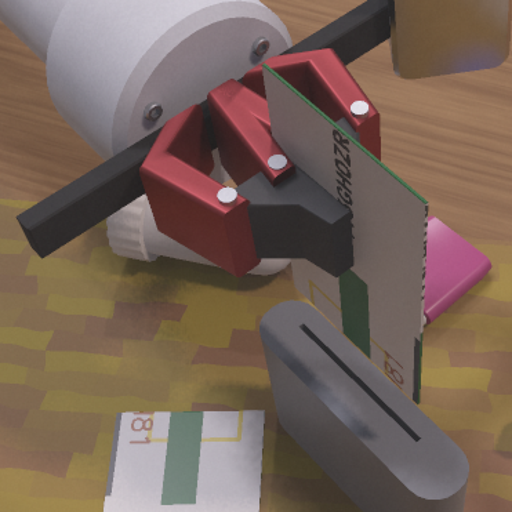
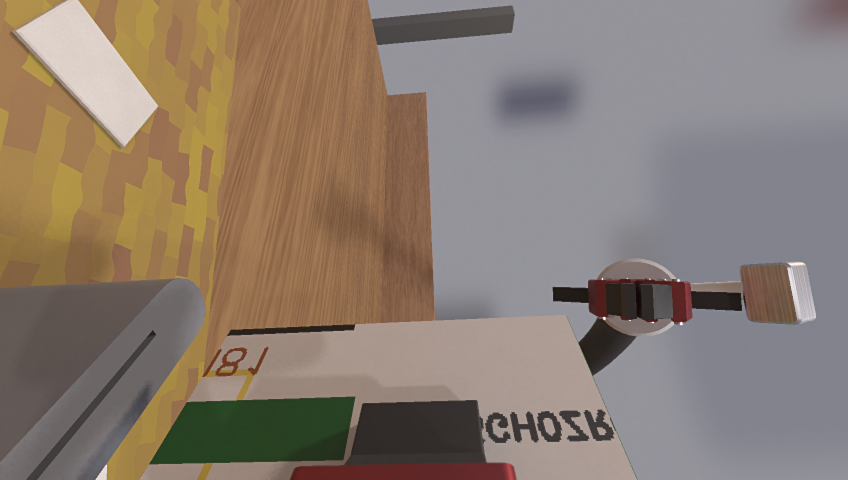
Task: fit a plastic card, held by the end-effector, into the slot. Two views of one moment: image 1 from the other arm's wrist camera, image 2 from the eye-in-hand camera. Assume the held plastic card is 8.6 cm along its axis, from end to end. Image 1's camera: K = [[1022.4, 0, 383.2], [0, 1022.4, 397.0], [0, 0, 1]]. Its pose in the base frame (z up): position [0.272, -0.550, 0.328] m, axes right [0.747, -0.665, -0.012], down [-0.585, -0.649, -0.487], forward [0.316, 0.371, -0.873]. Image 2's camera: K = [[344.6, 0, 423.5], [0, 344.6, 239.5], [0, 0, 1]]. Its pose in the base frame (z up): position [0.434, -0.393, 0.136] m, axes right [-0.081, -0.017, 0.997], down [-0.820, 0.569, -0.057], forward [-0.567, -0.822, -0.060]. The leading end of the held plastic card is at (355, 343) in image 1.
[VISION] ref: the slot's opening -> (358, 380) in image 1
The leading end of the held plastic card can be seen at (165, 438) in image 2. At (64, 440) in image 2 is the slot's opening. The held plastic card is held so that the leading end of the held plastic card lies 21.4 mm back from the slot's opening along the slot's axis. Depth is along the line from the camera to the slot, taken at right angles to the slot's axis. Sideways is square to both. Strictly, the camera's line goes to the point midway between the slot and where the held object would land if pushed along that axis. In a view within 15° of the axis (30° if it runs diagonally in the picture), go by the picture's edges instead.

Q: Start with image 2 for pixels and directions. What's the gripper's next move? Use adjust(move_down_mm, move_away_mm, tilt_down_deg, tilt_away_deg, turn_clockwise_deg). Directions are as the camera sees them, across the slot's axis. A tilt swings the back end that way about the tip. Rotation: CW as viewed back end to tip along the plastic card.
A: adjust(-0.1, 0.0, 0, 0, 0)
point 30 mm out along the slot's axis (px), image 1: (354, 327)
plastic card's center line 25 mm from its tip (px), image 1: (351, 293)
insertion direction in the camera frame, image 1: [0.01, 0.49, 0.87]
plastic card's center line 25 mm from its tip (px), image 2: (288, 435)
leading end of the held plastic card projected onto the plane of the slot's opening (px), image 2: (64, 441)
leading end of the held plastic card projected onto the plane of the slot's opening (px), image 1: (357, 380)
